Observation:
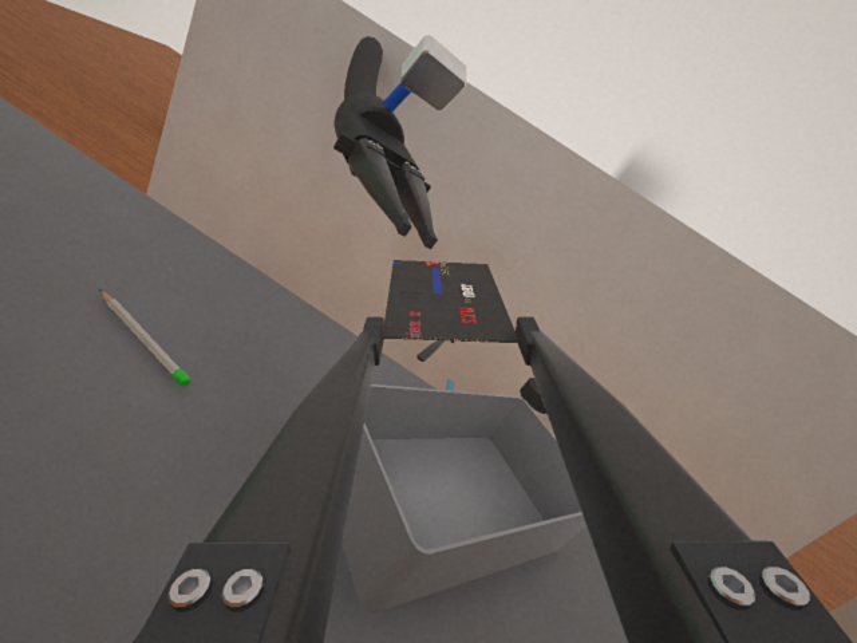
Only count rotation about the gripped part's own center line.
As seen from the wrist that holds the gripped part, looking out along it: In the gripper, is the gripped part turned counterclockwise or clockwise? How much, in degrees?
clockwise, 3.2°
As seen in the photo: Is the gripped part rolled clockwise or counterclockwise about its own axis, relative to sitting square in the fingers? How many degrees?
clockwise, 3.2°
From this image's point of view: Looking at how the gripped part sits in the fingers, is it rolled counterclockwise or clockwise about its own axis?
clockwise
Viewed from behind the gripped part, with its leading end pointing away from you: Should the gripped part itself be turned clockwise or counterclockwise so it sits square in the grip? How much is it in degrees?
counterclockwise, 3.2°
